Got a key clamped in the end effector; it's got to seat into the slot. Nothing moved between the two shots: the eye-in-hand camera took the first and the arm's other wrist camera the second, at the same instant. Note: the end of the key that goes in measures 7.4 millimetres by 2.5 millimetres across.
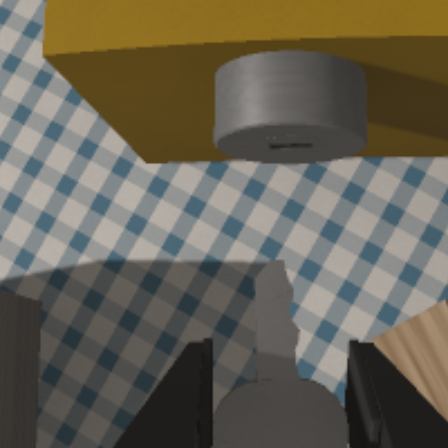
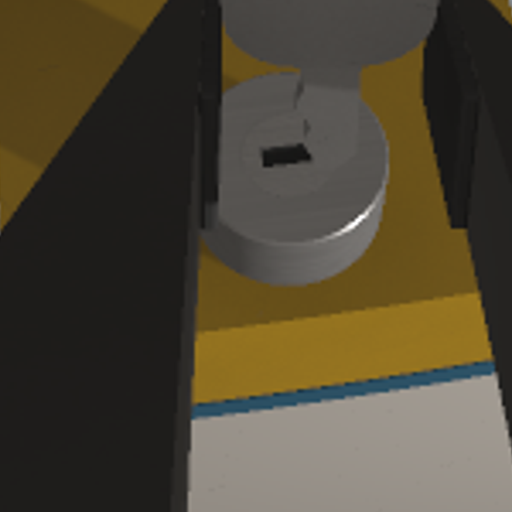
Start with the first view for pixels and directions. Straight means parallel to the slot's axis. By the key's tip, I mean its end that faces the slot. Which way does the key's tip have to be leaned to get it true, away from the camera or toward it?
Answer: Away
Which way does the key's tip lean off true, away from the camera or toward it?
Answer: Toward
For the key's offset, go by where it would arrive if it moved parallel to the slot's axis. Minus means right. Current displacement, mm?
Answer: 2.7 mm
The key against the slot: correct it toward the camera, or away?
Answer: away
